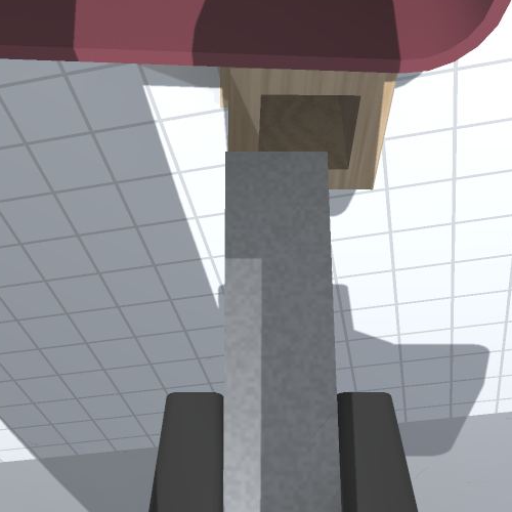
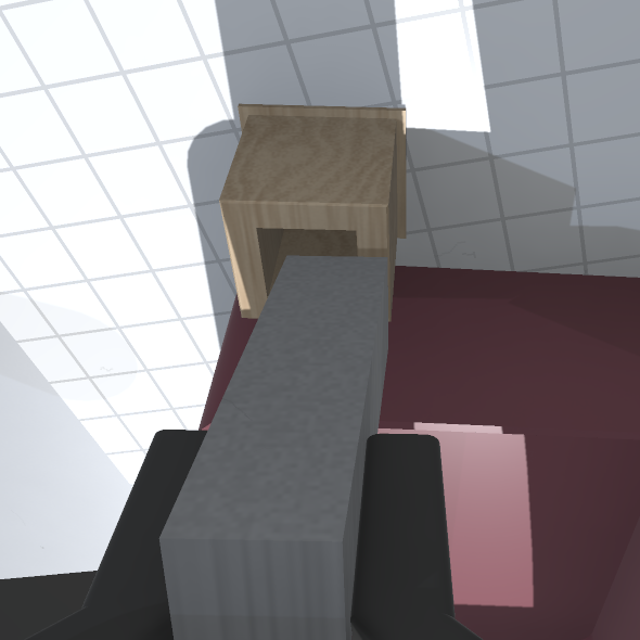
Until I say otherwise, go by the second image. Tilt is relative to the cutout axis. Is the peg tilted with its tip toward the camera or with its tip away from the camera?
It's tilted 18° with its tip away from the camera.
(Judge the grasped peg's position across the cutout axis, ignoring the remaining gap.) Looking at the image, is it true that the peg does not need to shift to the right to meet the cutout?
Yes
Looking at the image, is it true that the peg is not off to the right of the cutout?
No
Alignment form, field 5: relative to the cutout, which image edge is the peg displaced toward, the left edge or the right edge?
Right edge
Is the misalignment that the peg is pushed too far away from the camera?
No
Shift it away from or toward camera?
Away
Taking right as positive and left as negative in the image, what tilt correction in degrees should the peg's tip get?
-4°
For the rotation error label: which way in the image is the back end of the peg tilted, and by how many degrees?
Left, 4°
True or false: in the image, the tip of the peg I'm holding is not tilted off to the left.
True
